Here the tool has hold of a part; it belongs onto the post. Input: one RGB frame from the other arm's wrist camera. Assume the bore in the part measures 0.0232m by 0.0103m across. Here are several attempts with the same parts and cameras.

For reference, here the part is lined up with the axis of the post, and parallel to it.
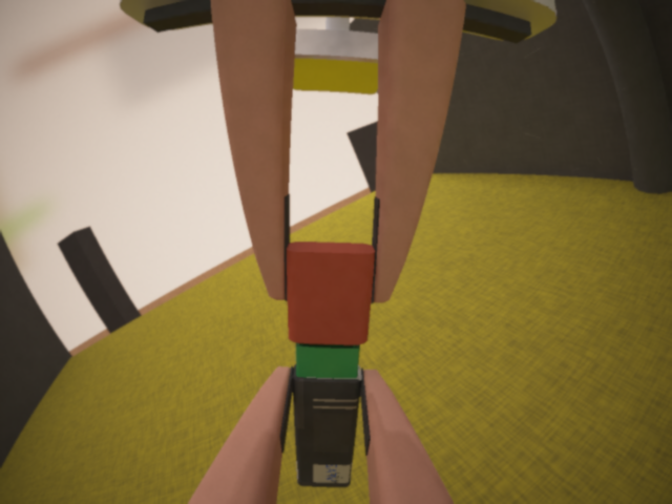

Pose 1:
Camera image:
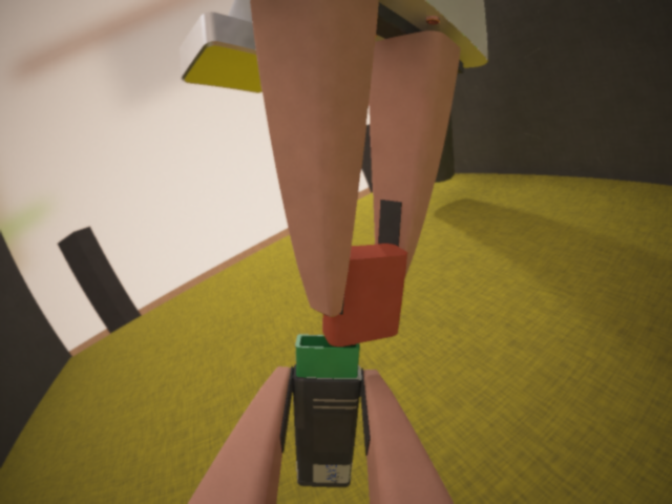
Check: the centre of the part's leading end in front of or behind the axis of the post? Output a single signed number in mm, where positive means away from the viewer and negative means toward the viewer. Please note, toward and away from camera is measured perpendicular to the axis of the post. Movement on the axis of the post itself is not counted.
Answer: +6.3

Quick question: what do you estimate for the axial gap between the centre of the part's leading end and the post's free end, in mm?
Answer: 0.8

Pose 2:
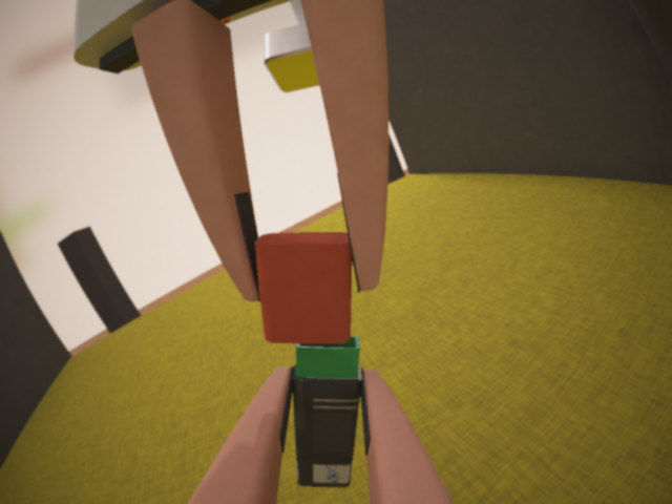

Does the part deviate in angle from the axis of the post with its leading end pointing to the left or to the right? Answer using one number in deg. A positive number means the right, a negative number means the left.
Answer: +2.2

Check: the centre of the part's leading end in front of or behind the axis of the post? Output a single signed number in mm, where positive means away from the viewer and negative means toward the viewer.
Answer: -7.1

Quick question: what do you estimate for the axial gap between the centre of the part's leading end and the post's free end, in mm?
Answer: 7.4

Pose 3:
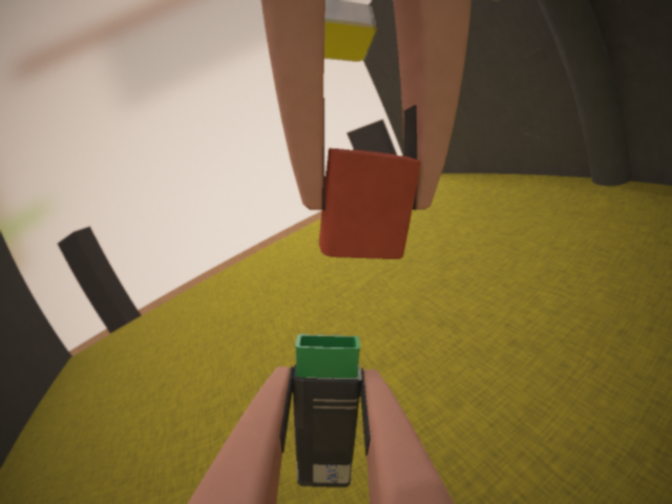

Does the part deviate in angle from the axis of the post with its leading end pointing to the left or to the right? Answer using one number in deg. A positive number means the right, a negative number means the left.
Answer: -4.7

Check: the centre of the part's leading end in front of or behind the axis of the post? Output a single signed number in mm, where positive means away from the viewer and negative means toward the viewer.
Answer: +3.0

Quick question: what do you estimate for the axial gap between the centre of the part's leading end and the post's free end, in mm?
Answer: 31.9

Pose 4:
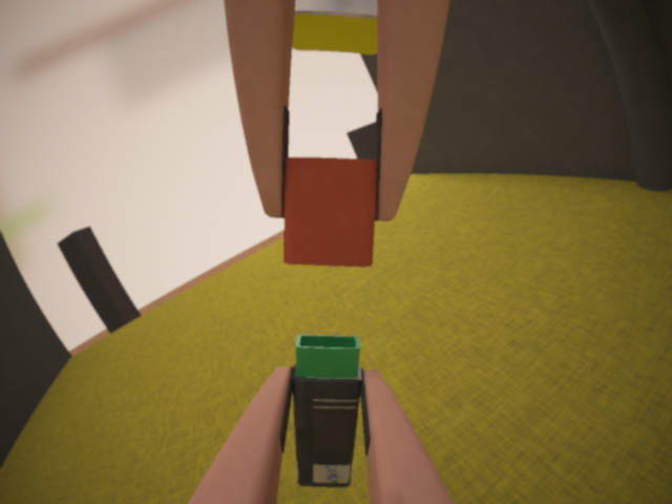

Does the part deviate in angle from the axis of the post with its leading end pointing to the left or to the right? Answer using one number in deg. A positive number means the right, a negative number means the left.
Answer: -0.4

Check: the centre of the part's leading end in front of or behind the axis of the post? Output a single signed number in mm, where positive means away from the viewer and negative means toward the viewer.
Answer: -2.3

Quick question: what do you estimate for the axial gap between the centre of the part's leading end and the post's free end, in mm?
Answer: 29.2

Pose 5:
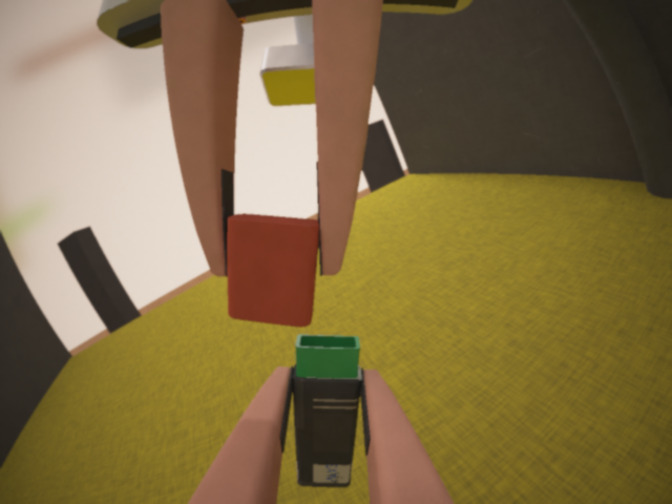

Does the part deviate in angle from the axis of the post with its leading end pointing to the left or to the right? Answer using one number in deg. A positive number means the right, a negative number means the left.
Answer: -3.6

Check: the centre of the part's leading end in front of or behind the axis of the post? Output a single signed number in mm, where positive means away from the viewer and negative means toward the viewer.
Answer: -2.7

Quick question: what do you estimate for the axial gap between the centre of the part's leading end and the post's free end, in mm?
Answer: 11.8

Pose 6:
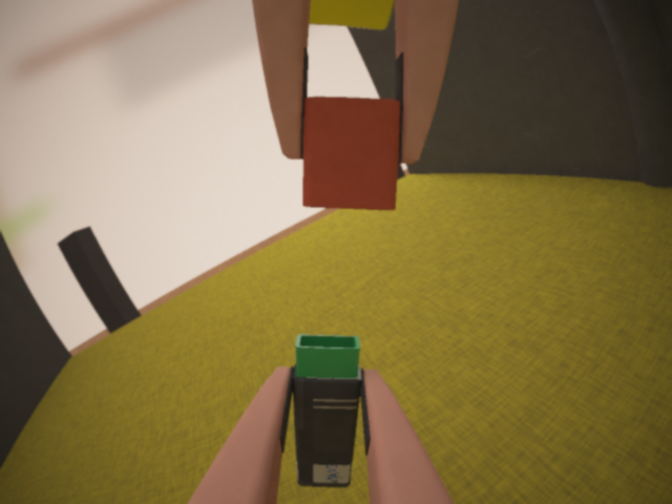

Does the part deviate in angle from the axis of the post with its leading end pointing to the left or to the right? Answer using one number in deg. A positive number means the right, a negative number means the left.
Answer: 0.0

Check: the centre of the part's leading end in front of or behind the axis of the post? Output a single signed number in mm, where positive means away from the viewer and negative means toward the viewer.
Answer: -2.9

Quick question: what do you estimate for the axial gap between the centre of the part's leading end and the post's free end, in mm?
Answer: 46.3
